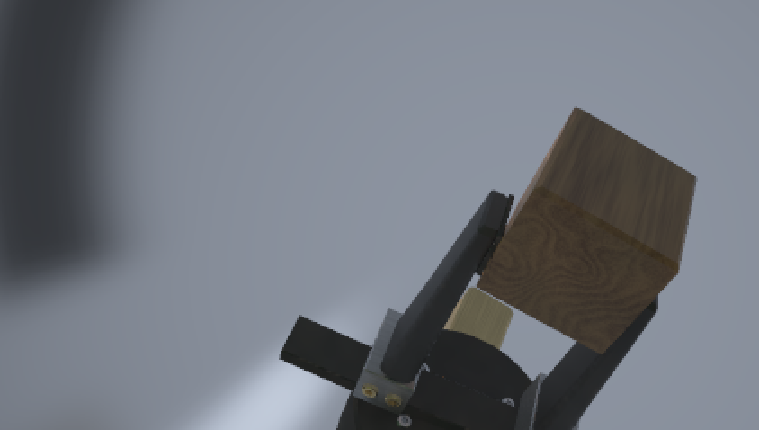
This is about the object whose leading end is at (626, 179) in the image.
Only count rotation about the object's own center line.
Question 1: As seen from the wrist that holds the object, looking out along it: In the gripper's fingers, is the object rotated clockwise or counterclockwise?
counterclockwise
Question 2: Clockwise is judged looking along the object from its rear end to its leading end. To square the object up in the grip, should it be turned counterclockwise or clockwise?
clockwise
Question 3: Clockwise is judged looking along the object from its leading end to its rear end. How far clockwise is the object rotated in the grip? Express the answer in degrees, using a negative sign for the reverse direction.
7
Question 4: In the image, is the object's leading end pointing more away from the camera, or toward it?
toward
